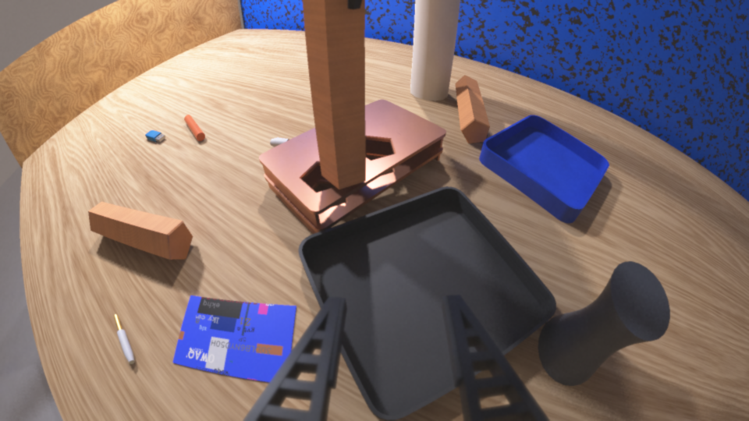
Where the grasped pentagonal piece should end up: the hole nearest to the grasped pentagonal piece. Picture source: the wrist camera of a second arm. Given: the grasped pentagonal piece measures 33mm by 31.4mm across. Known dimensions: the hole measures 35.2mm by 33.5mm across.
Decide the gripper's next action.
Move the grasped pentagonal piece 0.016 m to the left and 0.009 m away from the viewer. Then guide it straight in.
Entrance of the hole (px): [324, 175]
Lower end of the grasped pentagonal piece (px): [345, 174]
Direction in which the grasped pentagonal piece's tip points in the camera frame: [-0.02, 0.68, 0.73]
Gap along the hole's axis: 0.006 m
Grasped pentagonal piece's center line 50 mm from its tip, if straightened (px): [341, 114]
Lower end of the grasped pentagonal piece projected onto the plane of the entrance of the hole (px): [346, 180]
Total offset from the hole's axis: 0.018 m
